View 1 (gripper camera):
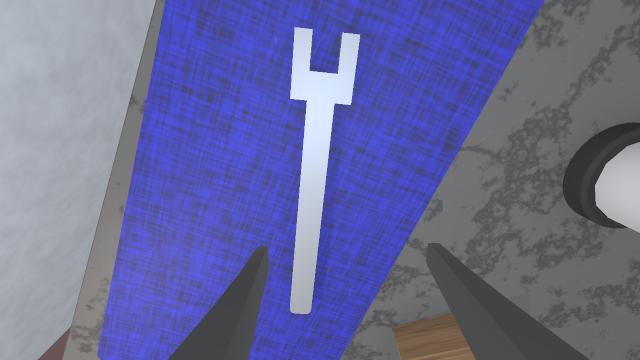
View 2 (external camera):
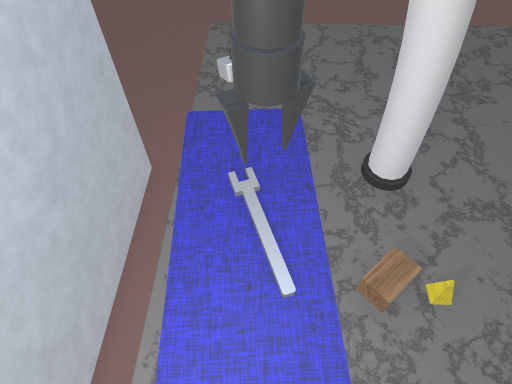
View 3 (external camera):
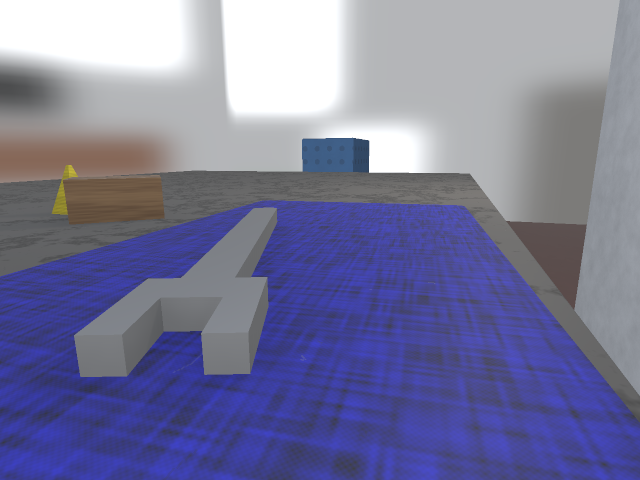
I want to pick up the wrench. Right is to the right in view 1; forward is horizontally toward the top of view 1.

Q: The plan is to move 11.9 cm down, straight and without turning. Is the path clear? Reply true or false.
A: true
